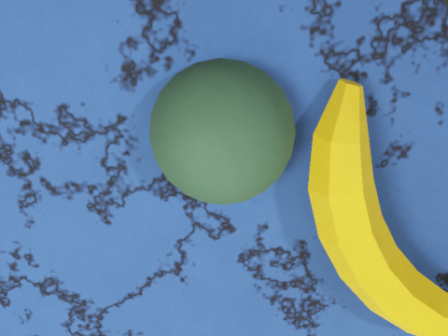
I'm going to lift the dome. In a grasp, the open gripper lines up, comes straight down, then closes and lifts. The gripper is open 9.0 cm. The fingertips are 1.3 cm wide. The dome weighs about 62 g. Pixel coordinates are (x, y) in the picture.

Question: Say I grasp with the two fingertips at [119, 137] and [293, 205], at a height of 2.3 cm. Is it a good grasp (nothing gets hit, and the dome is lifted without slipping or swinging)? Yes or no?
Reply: No
